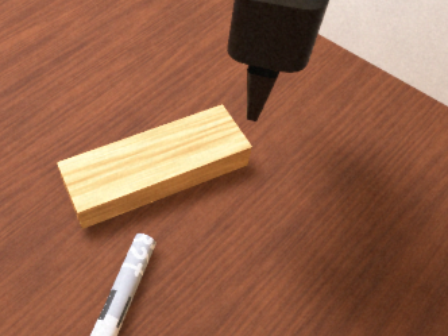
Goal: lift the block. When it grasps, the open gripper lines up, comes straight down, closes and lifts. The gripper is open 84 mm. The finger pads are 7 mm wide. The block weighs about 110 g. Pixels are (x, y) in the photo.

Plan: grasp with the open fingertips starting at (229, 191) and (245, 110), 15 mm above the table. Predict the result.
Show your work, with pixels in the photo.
Way in: clear.
The fingers overlap it by 10 mm from their tips.
They meet a corner or a slope.
That's too steep for friction to hold.
Answer: It slips out as the fingers close.
